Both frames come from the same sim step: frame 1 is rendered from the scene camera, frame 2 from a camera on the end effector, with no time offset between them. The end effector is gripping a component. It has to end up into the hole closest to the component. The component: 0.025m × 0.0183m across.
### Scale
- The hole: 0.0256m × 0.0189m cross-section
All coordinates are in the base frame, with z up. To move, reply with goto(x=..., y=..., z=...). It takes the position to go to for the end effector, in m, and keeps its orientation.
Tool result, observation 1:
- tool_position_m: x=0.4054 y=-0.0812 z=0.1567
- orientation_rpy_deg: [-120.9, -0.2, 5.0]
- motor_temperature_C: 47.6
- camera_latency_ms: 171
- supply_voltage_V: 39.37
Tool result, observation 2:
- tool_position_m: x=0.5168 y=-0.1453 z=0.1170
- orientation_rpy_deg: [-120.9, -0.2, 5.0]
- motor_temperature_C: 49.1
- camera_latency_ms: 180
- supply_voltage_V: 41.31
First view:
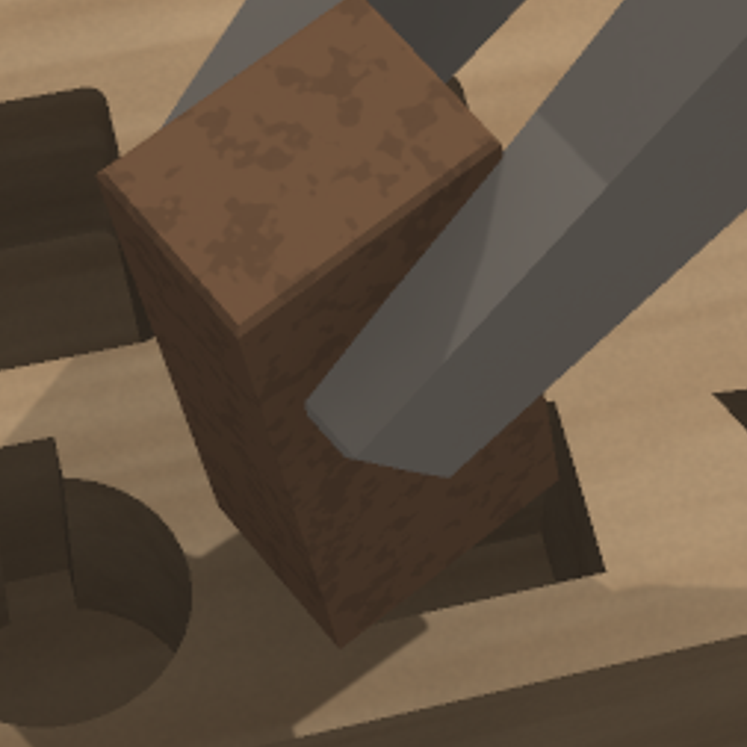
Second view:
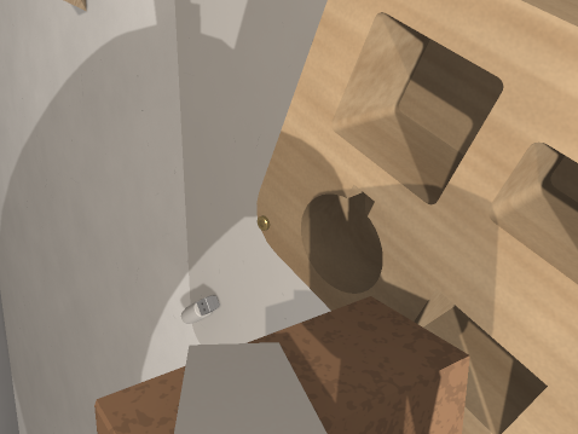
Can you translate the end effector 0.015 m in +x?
goto(x=0.5318, y=-0.1453, z=0.1170)
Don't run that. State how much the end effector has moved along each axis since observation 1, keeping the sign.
x=0.1114 y=-0.0641 z=-0.0397
